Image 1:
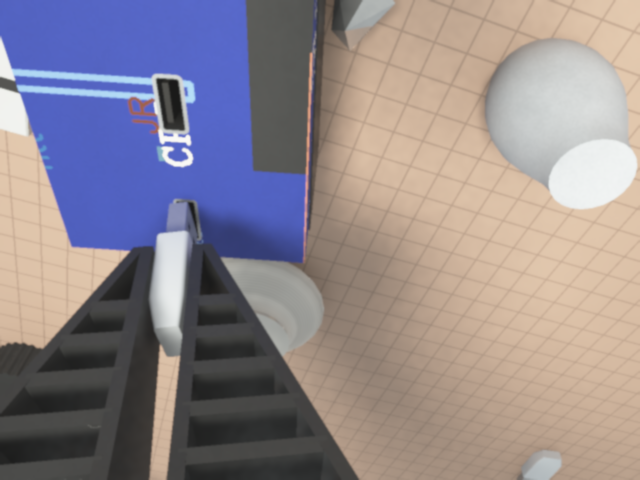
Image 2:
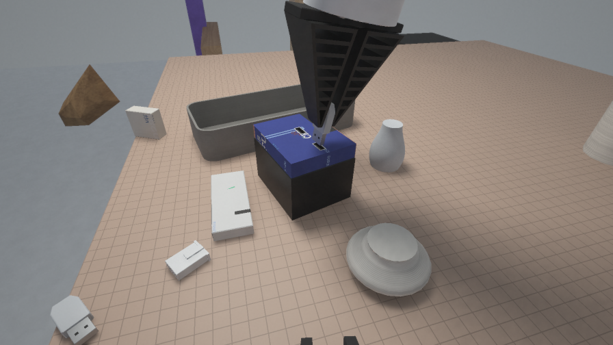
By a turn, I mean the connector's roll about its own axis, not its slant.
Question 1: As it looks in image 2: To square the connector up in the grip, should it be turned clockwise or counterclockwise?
clockwise
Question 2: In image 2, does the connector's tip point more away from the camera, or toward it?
away
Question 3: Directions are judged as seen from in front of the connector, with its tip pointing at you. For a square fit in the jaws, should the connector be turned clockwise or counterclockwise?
counterclockwise
